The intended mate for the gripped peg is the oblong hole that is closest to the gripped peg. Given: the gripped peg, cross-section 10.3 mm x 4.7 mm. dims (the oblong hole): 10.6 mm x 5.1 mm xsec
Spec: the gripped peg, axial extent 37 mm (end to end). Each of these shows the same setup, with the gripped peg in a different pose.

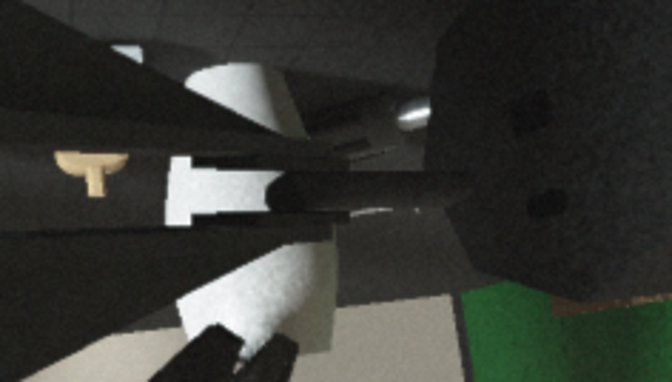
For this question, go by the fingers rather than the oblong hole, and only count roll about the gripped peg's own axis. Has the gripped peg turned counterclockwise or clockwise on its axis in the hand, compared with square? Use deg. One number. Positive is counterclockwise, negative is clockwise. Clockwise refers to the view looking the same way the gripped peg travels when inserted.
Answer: 18
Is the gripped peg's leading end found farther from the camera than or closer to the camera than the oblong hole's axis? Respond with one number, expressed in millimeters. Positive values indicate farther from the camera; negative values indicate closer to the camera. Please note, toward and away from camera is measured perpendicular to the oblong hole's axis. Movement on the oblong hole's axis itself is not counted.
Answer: 2.8
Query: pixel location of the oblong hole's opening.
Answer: [546, 203]
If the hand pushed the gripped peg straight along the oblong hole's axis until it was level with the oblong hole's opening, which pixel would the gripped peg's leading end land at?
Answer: [535, 191]

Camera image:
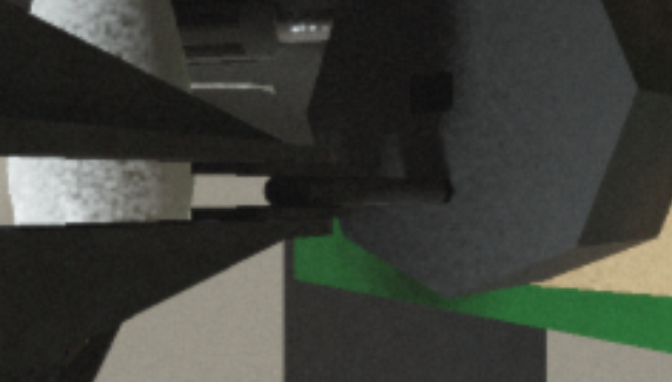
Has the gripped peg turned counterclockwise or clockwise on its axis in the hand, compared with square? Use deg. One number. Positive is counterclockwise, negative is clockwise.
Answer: 0
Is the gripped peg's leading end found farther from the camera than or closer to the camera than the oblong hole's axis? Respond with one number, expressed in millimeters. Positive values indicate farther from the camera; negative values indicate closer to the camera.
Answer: 0.0
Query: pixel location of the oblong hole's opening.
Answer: [430, 190]
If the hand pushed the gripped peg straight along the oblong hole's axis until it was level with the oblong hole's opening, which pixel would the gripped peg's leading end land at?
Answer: [430, 190]
